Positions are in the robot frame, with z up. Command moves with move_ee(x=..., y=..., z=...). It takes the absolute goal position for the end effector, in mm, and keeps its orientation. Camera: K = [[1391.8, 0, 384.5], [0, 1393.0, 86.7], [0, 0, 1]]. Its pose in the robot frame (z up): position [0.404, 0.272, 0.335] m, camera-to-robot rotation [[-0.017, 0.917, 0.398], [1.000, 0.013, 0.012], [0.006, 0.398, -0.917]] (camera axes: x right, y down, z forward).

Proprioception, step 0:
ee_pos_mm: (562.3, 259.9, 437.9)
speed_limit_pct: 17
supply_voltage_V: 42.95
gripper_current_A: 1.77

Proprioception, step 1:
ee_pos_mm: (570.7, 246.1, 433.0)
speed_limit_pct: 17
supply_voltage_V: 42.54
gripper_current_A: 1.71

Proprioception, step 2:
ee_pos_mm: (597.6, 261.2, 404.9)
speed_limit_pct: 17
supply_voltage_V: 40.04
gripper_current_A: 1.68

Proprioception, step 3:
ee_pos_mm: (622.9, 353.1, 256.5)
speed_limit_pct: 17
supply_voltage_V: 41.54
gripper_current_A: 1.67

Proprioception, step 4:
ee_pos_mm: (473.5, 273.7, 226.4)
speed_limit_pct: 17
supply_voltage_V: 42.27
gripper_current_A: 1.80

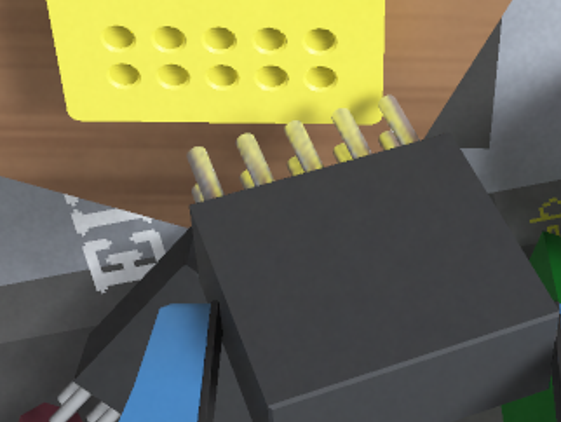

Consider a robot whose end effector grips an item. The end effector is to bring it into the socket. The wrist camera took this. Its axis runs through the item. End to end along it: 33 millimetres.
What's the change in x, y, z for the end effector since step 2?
(-124.1, 12.5, -178.5)
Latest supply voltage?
42.27 V
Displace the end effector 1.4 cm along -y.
move_ee(x=473.5, y=259.7, z=226.4)
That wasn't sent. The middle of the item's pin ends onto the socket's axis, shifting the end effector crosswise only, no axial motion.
move_ee(x=467.2, y=266.0, z=228.6)
